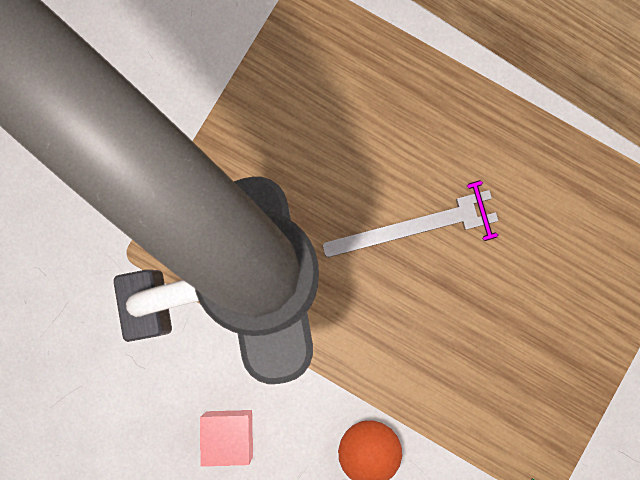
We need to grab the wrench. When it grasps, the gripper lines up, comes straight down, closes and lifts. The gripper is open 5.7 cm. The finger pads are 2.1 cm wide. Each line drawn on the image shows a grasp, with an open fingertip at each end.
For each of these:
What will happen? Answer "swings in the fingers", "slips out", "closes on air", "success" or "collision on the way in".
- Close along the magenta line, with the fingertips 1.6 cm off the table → closes on air
